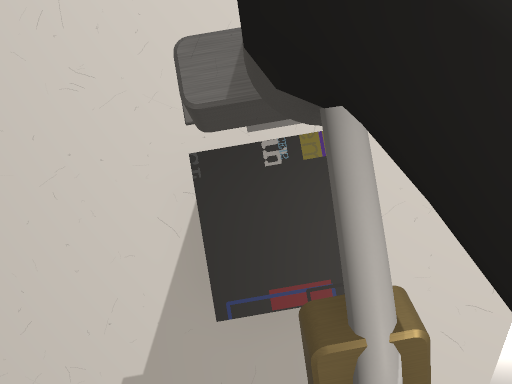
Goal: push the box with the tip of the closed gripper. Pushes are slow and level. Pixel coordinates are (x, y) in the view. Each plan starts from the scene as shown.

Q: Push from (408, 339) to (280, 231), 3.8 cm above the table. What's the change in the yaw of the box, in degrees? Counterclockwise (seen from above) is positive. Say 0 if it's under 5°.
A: 0

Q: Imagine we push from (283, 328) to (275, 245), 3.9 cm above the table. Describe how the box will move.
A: It slides along with almost no turn.

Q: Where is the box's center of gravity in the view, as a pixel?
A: (273, 225)
